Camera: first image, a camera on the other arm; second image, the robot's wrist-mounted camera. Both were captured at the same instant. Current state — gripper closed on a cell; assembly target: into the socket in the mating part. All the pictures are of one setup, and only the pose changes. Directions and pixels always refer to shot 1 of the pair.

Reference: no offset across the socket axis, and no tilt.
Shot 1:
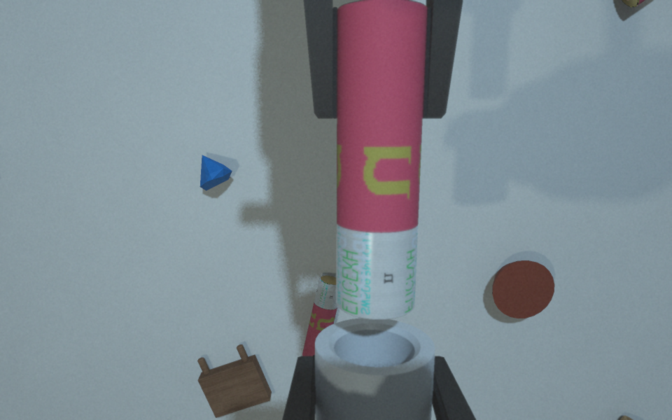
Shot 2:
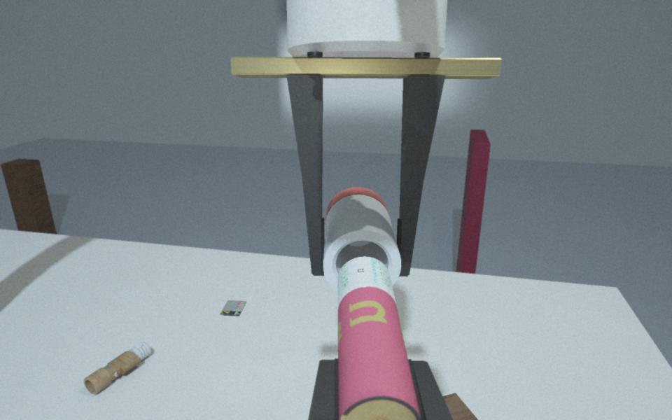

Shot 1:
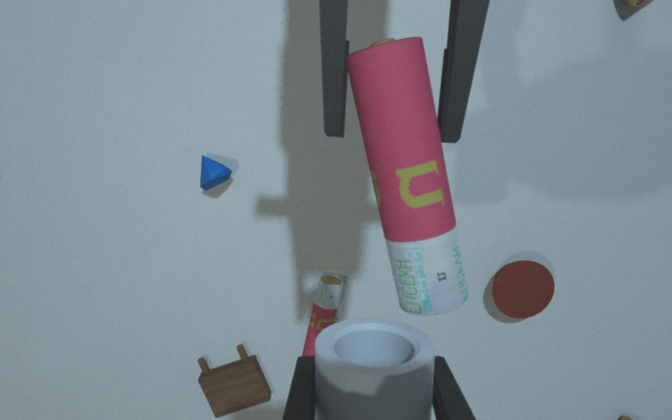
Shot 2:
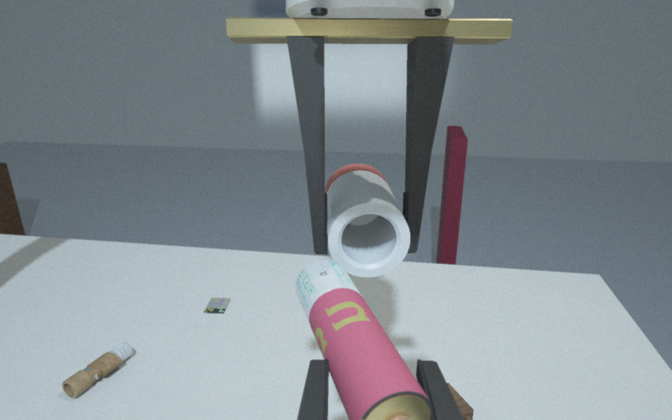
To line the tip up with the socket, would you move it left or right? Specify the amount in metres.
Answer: 0.014 m left
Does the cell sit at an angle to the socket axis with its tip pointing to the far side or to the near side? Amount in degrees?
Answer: 2.7° to the far side
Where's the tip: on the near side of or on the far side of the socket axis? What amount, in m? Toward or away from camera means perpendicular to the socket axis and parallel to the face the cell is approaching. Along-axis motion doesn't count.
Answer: 0.015 m to the far side
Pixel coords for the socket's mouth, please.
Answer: (374, 343)
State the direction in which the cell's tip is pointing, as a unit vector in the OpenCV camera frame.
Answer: [0.23, 0.95, 0.22]
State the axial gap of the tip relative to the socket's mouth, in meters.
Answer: 0.006

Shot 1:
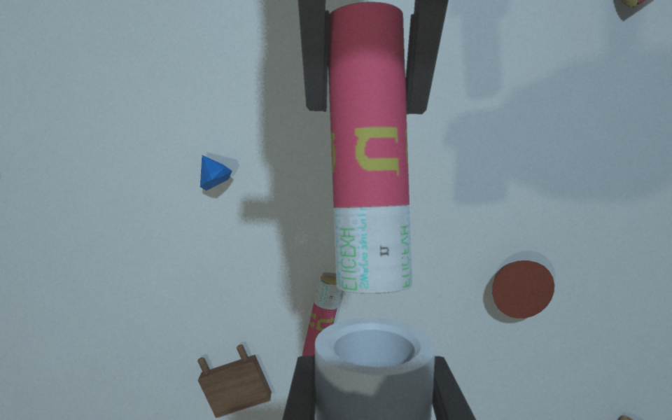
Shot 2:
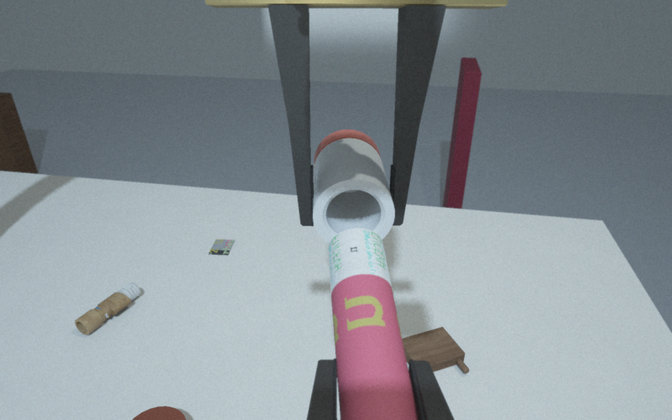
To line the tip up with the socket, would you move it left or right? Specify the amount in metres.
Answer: 0.000 m
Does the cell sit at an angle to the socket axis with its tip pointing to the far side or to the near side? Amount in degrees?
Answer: 10.4° to the near side
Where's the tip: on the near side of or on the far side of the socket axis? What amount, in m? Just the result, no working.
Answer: 0.005 m to the far side
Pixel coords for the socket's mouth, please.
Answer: (374, 343)
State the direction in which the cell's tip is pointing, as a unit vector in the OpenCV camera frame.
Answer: [0.04, 1.00, 0.03]
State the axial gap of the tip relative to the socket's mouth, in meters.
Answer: 0.012

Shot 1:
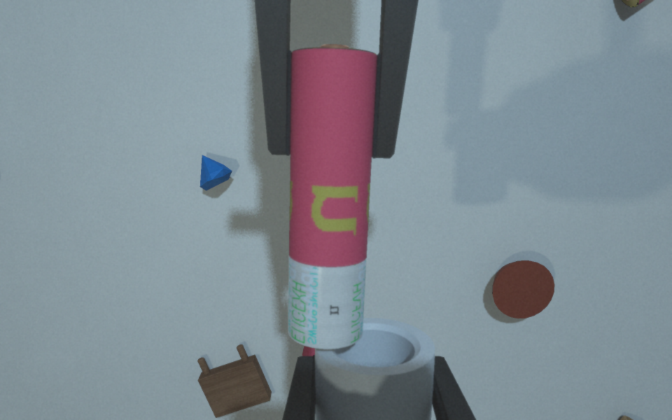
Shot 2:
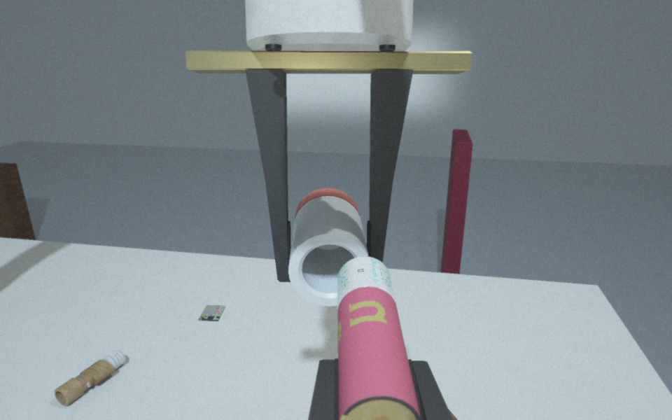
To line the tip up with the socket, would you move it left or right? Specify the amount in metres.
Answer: 0.012 m right
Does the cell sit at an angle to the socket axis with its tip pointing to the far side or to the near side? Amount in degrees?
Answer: 0.2° to the near side
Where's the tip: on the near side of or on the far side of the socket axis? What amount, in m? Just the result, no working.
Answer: 0.002 m to the far side
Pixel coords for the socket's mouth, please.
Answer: (374, 343)
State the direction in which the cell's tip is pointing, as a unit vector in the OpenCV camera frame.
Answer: [-0.03, 0.98, 0.22]
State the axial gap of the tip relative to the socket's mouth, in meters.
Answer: 0.002

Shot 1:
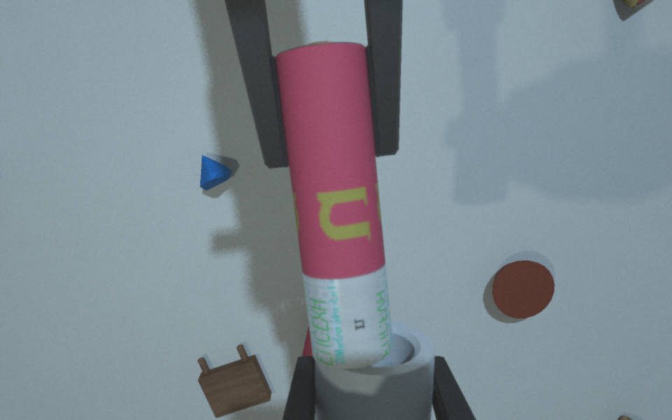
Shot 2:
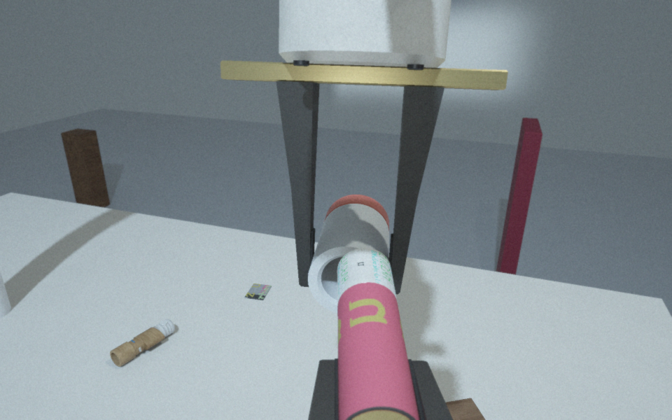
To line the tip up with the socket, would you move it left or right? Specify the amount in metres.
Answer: 0.005 m right
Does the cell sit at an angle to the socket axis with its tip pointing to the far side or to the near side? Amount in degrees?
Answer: 2.3° to the near side
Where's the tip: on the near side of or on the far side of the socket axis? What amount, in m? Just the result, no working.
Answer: 0.007 m to the near side
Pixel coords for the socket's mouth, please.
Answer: (374, 343)
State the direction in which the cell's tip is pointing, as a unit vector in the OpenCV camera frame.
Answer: [0.11, 0.98, 0.17]
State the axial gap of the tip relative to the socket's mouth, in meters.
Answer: 0.002
